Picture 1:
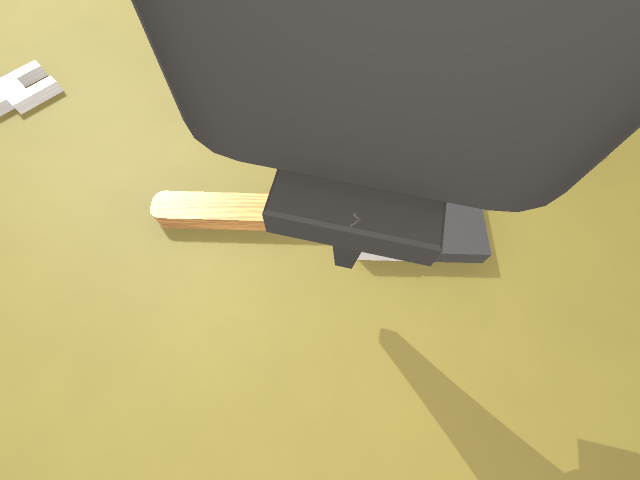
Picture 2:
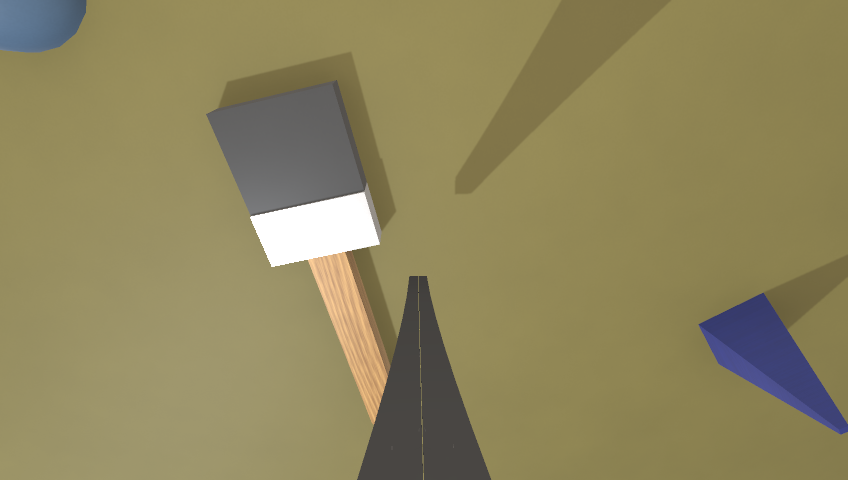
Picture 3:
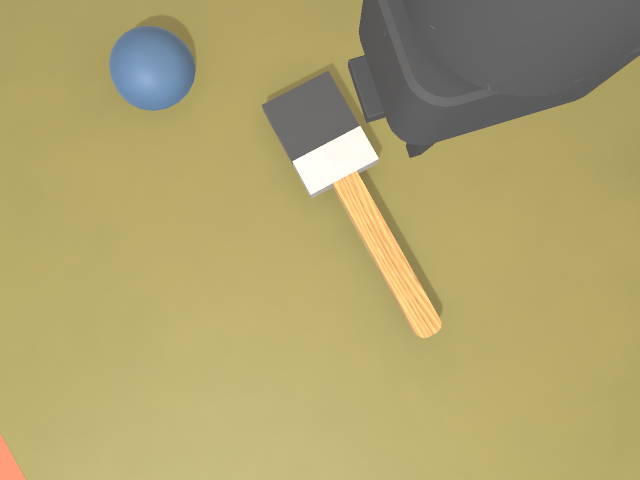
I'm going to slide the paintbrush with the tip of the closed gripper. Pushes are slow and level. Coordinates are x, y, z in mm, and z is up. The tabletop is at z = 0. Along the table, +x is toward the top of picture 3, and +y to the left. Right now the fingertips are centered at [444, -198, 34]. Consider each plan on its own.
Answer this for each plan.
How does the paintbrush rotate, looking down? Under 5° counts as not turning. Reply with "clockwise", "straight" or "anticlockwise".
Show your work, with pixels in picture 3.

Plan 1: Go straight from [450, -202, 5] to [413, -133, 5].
Center of mass: [345, 180]
Path: [409, 155] to [309, 208]
Looking along the push, its line passes 5 mm left of the center of mass.
Pushing on the left turns it clockwise.
Answer: clockwise

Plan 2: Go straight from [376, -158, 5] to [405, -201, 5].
Center of mass: [345, 180]
Path: [346, 262] to [409, 221]
Looking along the push, its line passes 47 mm right of the center of mass.
Pushing on the right turns it counterclockwise.
Answer: anticlockwise

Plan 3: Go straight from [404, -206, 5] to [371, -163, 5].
Center of mass: [345, 180]
Path: [416, 222] to [353, 271]
Looking along the push, its line passes 52 mm left of the center of mass.
Pushing on the left turns it clockwise.
Answer: clockwise
